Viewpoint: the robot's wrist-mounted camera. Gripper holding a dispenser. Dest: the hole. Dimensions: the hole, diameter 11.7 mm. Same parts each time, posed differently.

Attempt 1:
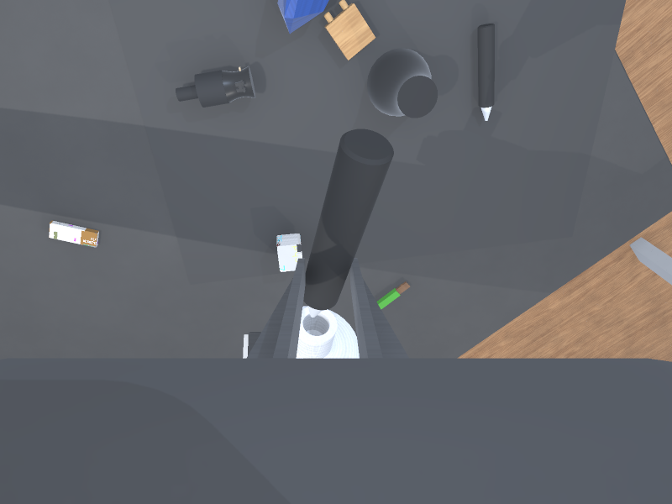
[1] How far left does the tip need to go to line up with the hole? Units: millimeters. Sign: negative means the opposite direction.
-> -2.1
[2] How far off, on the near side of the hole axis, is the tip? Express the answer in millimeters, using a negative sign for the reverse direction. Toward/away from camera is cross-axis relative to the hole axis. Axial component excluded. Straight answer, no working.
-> 0.6
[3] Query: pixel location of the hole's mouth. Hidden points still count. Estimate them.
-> [316, 323]
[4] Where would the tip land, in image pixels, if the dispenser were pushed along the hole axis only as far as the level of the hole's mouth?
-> [311, 324]
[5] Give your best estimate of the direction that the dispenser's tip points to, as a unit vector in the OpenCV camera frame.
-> [-0.19, 0.63, 0.75]

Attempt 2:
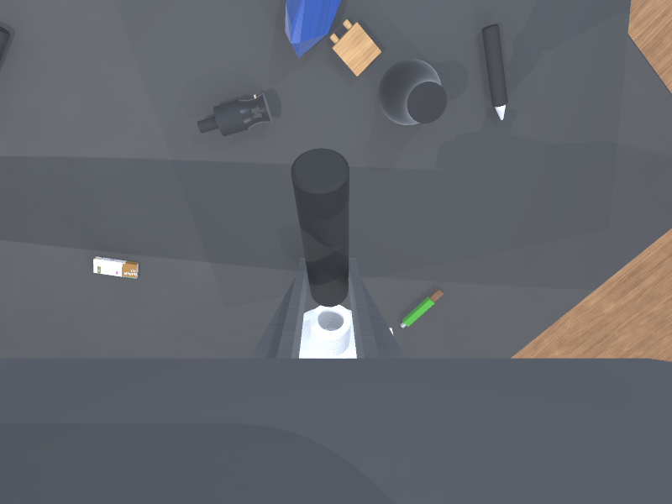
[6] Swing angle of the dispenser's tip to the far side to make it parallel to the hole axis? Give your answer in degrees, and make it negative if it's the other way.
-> -13
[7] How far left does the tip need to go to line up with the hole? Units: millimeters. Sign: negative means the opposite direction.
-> -0.1
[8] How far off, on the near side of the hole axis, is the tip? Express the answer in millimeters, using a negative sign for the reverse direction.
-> 0.2
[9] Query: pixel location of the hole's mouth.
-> [330, 319]
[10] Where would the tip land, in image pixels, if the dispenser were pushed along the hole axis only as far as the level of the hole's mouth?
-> [330, 320]
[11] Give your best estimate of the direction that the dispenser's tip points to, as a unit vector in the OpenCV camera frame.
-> [0.04, 0.51, 0.86]

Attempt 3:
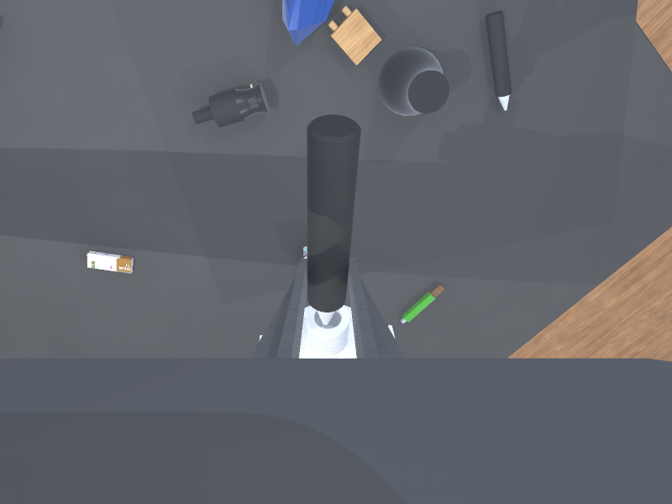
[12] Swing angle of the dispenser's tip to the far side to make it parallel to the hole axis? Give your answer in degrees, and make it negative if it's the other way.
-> 4
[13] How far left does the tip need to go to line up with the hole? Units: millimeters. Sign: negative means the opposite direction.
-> -1.0
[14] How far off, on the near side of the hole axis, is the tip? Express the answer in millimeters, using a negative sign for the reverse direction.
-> 3.8
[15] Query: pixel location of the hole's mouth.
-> [327, 317]
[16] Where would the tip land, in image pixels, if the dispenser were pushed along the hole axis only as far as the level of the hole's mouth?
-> [325, 324]
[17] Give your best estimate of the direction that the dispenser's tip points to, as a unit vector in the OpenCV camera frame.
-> [-0.03, 0.73, 0.68]

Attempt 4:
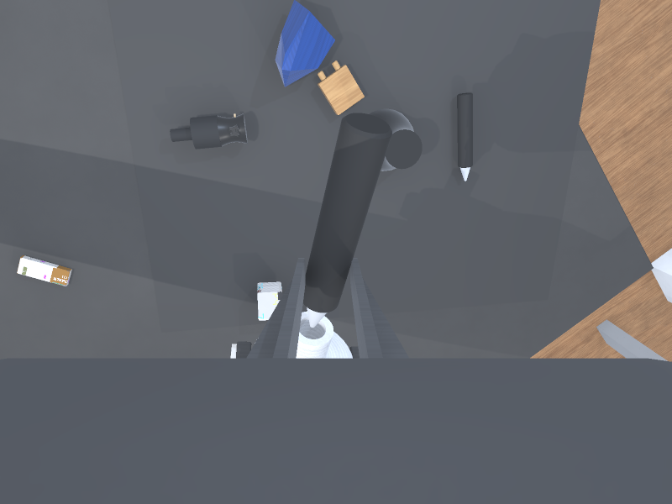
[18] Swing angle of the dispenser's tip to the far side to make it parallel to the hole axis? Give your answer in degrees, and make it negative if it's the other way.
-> 0
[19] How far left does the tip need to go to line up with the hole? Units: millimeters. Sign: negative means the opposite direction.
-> -0.1
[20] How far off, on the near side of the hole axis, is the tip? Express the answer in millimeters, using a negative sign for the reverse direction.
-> 0.1
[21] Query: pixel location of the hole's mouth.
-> [312, 328]
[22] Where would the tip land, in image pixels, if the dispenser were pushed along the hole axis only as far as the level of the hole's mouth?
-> [311, 328]
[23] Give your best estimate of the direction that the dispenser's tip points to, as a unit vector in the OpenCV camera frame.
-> [-0.20, 0.76, 0.62]

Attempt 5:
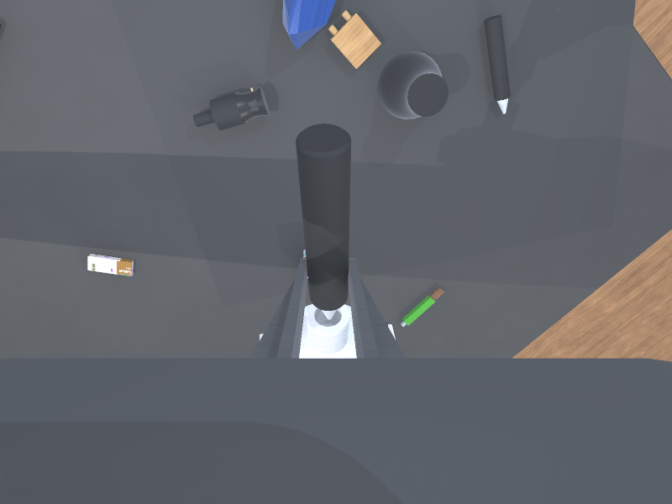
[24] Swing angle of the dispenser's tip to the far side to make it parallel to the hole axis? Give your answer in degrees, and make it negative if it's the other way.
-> -2
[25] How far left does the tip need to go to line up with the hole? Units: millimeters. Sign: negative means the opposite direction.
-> 0.6
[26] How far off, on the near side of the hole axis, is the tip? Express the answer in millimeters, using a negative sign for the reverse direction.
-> 1.9
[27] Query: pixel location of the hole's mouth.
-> [328, 315]
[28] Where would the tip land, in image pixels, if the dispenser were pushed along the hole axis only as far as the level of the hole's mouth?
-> [329, 318]
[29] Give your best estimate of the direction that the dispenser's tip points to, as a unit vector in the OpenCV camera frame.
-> [0.02, 0.66, 0.75]

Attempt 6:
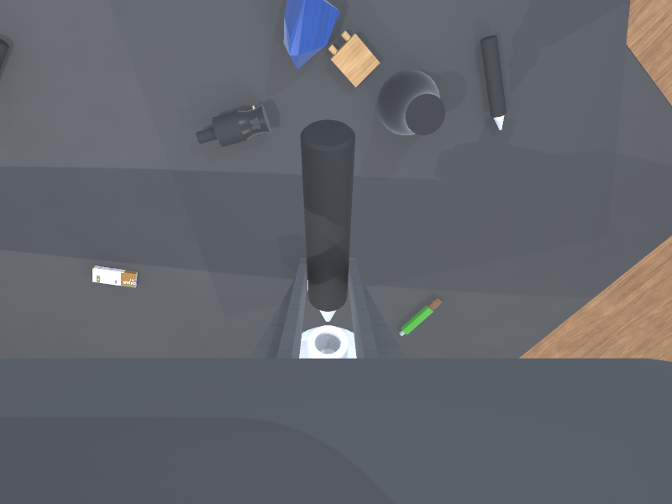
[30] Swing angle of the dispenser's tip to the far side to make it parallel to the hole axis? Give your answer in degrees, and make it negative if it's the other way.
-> 0
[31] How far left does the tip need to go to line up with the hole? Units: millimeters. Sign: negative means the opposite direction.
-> 0.0
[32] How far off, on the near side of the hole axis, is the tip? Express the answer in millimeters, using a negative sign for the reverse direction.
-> 0.0
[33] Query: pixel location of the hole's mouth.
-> [327, 342]
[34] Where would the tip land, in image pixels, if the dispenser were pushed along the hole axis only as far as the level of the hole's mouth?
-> [327, 342]
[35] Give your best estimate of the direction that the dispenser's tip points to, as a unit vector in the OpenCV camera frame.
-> [0.00, 0.69, 0.72]

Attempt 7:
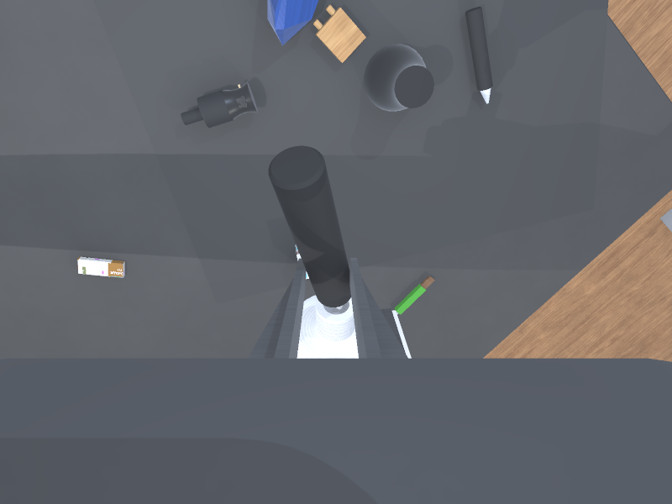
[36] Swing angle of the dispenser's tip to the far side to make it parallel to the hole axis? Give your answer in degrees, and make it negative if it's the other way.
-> -11
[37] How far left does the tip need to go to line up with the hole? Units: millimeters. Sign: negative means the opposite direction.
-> 1.5
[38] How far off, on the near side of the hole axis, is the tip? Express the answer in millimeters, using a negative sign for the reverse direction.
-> 4.0
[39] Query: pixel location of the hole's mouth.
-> [336, 303]
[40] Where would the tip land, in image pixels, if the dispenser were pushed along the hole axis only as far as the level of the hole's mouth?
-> [339, 311]
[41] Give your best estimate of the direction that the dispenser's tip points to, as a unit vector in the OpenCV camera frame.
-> [0.15, 0.53, 0.84]

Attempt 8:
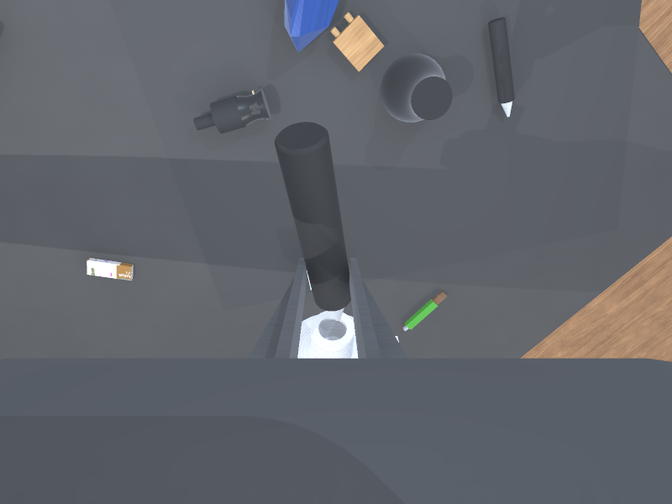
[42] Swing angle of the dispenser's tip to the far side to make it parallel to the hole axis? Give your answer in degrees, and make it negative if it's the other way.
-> -1
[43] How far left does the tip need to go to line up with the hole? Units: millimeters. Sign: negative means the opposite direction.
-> 2.1
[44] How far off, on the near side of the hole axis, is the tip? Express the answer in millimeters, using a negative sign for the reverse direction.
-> -4.1
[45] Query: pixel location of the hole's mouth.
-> [332, 328]
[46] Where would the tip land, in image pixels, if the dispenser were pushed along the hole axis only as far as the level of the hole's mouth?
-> [337, 320]
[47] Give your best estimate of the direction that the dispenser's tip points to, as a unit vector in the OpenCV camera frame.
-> [0.13, 0.68, 0.72]
